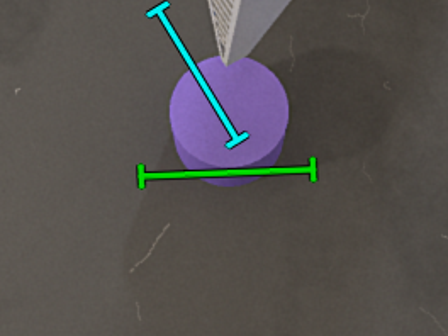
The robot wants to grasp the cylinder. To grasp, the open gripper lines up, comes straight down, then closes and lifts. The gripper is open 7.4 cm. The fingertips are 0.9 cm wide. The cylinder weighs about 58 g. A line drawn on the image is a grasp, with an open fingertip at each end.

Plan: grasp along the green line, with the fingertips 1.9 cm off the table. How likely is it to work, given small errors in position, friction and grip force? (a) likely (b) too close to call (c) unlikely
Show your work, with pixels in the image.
Open fingertips: [141, 176] and [313, 169]
Way in: clear.
The fingers overlap it by 1.3 cm from their tips.
They meet a corner or a slope.
That's too steep for friction to hold.
Answer: c
